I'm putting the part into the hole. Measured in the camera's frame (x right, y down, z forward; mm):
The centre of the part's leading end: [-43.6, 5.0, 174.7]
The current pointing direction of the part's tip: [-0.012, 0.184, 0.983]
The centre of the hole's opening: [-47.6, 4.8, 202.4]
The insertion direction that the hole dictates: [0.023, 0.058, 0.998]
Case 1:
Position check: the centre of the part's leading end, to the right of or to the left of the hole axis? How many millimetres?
4.7 mm right

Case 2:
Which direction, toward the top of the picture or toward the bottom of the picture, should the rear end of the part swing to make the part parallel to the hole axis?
down

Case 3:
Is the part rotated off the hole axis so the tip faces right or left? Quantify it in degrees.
2.0 degrees left

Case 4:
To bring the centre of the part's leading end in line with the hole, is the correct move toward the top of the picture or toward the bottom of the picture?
up
